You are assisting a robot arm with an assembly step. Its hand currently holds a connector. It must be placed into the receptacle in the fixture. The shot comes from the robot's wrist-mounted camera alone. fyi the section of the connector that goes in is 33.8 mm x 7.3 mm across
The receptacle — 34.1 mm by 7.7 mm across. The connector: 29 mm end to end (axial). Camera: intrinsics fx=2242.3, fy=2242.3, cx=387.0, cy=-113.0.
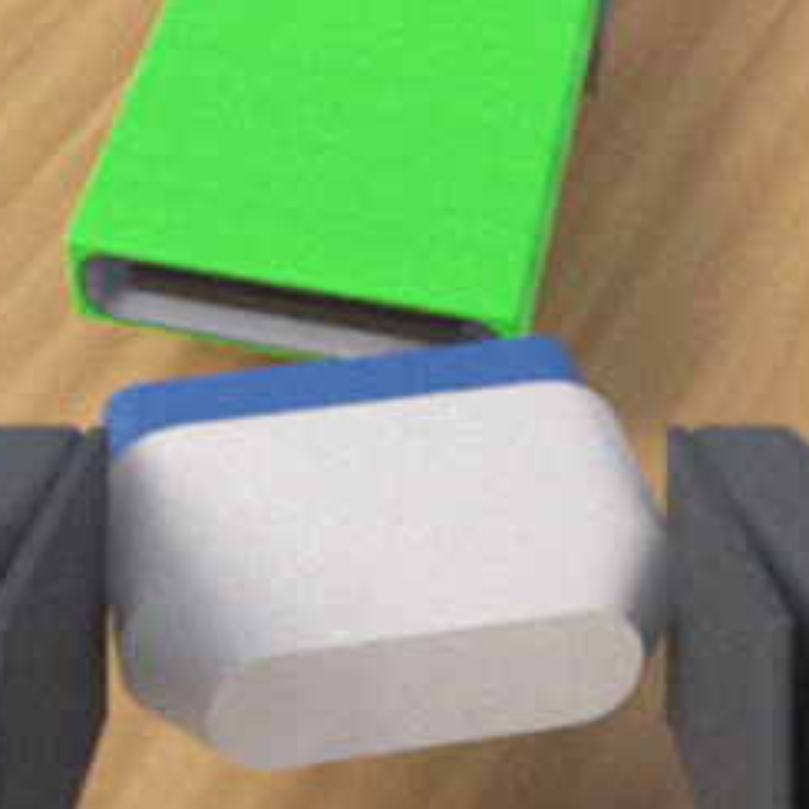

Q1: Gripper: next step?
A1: Tilt the connector's tail end 19° left and 23° farther from the camera, pivoting on its leading end. Move the connector 5.4 mm left and 11.6 mm farther from the camera. Then slide it straight in.

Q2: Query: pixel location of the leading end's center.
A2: (339, 400)

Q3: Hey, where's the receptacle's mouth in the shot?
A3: (289, 318)

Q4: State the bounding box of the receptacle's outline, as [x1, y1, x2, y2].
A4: [83, 257, 500, 380]

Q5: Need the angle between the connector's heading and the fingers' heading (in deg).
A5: 26

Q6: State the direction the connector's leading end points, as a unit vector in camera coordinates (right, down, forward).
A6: [-0.20, -0.39, 0.90]

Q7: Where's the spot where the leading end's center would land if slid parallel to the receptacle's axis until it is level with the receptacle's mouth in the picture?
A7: (382, 250)
